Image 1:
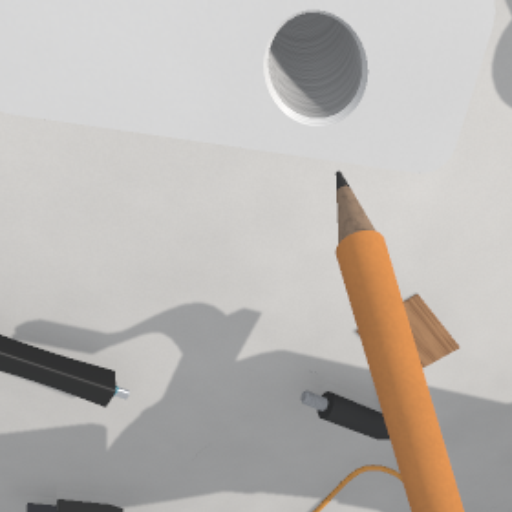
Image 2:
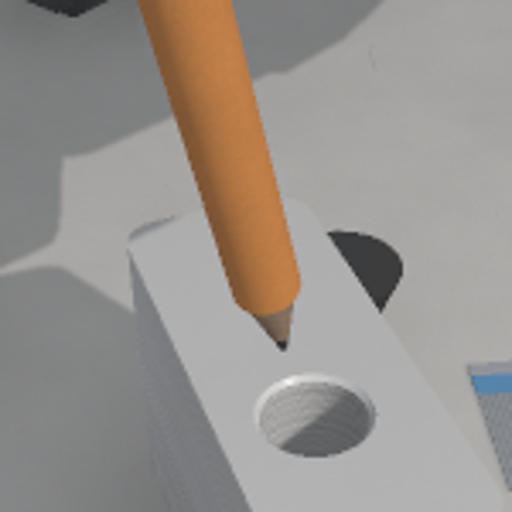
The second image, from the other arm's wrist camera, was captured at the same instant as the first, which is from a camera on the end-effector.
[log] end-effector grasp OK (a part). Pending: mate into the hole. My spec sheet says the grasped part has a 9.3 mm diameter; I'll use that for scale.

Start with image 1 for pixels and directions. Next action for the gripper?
Swing the part's rear end 5° left and 16° towards the camera, pivoting on its leading end. Shift the part 6.0 mm towards the camera. Then slide it straight in.
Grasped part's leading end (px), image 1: (338, 172)
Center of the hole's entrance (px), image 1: (316, 72)
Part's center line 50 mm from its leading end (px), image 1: (416, 438)
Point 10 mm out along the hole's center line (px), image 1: (325, 113)
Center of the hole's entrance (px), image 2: (314, 414)
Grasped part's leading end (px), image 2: (284, 348)
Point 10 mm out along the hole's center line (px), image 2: (315, 363)
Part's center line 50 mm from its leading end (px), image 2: (208, 84)
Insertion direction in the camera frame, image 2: [0.03, 0.74, 0.68]
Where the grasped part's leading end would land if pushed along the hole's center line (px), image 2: (284, 432)
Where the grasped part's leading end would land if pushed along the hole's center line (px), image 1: (324, 107)
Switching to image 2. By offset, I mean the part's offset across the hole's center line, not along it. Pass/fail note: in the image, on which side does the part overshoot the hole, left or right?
Left
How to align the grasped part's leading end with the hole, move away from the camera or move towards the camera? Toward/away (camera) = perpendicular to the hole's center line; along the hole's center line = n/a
Away
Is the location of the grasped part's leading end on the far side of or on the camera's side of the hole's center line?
Camera's side
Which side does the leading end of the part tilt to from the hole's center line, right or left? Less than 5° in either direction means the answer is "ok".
Right
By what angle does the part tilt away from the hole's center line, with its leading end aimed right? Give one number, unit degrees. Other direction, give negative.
9
